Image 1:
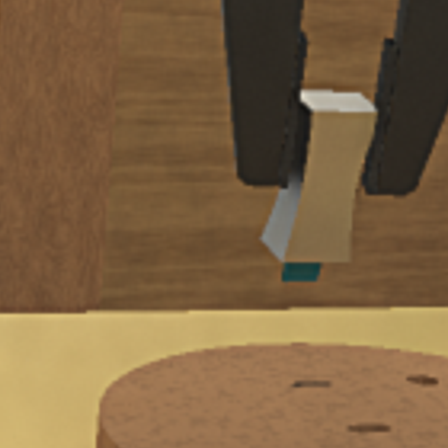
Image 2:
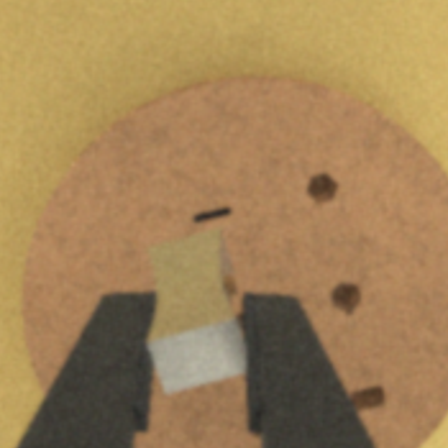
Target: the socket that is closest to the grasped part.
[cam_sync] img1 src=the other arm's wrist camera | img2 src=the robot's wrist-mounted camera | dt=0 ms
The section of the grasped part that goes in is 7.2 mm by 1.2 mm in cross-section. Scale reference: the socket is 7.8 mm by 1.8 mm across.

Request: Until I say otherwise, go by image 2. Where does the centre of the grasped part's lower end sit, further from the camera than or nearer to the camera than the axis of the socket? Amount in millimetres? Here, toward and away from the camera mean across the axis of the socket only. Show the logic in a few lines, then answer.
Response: Image 2: tip at (189, 244), socket at (212, 214)
Image 1: tip at (299, 280), socket at (311, 384)
Let g be the gap along the axis, d the offset away from image 2's camera, and s the offset to the right in image 2
s ≈ -4.1 mm
In image 2 it looks 5.1 mm out along the axis: 0.27 g + 0.96 d + 0.04 s = 5.1
In image 1 it looks 17.5 mm out along the axis: 0.96 g - 0.29 d + 0.05 s = 17.5
Solving: g = 18.5 mm, d = 0.3 mm
So: further, 0.3 mm

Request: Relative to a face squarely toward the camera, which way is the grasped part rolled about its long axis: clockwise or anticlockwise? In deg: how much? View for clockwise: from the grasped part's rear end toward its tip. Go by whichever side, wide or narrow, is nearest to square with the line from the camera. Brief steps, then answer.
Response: Across its tip, its midline runs from (170, 249) to (209, 239)
Square to the camera, that would run from (169, 246) to (209, 242)
So it's rolled about 11° anticlockwise
So: anticlockwise, 11°

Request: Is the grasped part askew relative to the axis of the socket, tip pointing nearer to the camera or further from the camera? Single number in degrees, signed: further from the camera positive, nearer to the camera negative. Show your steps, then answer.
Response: If it were straight, the grasped part would be seen about 17° from end-on
It's seen about 29° from end-on
Its rear end leans 29 - 17 = 12° further from the camera, so its tip points nearer to the camera
So: -12

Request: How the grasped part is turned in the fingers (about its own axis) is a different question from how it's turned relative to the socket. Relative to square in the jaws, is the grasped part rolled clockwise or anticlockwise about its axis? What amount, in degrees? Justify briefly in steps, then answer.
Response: Across its tip, its midline runs from (170, 249) to (209, 239)
Square in the fingers, that would run from (169, 244) to (209, 244)
So it's rolled about 17° anticlockwise
So: anticlockwise, 17°

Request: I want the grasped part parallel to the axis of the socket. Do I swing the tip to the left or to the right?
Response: right

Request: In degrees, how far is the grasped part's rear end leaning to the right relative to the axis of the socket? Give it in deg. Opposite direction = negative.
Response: 4
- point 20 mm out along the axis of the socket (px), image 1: (322, 273)
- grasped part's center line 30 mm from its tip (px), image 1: (332, 119)
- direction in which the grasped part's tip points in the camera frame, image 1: [-0.19, 0.93, 0.33]
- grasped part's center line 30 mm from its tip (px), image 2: (199, 343)
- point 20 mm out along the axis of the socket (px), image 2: (213, 245)
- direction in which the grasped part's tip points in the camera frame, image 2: [-0.10, -0.44, 0.89]
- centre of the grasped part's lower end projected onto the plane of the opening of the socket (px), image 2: (191, 216)
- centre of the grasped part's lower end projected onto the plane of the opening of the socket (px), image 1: (289, 383)
